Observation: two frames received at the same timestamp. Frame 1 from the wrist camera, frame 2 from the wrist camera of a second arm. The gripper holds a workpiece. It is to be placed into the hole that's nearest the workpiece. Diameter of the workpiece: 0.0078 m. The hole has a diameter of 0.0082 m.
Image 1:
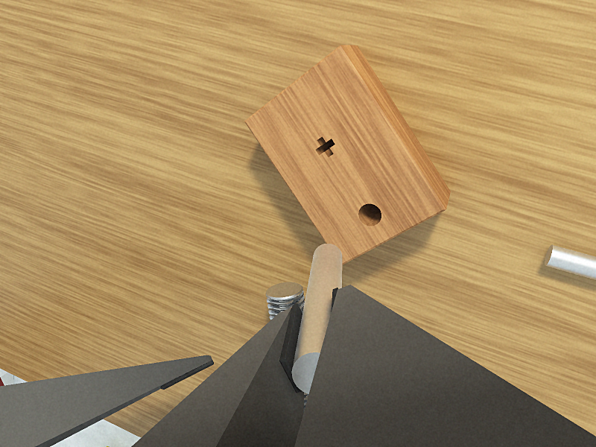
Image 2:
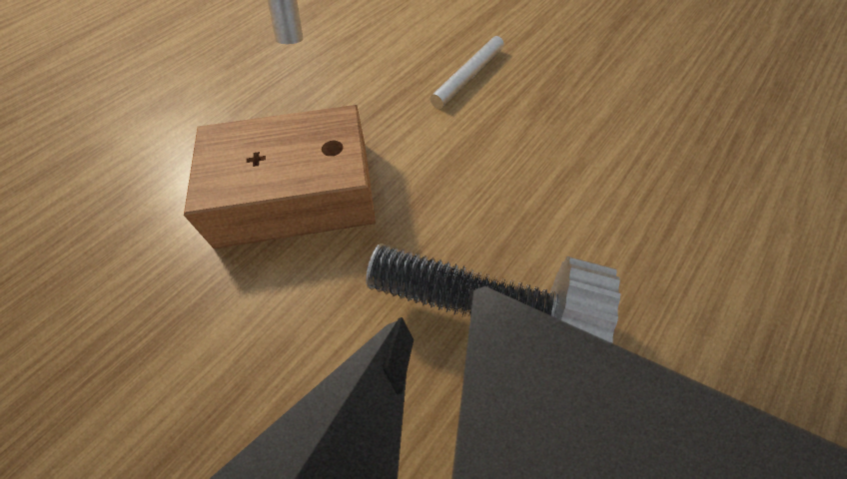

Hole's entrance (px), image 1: [369, 214]
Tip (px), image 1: [327, 257]
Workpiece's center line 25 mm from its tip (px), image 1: [323, 295]
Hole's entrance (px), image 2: [332, 148]
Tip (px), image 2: [289, 39]
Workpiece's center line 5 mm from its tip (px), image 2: [285, 20]
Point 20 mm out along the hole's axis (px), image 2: [319, 106]
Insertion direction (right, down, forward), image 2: [0.02, 0.52, 0.85]
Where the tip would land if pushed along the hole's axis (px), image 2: [324, 149]
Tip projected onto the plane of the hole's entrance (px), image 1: [364, 208]
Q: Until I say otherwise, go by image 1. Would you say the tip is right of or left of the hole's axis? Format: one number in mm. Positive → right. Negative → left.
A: -2
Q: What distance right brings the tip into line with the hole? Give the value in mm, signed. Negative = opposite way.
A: +2
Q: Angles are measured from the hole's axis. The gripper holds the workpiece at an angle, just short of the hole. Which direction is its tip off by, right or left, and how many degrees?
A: Left, 15 degrees
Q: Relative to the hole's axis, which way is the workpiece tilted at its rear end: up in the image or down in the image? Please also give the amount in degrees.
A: 4° up
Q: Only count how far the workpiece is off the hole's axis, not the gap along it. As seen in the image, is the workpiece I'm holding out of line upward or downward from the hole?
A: upward
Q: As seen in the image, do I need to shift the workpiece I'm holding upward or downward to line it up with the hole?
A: downward
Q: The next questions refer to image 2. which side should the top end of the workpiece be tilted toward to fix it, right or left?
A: left
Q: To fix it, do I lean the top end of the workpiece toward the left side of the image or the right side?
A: Left side
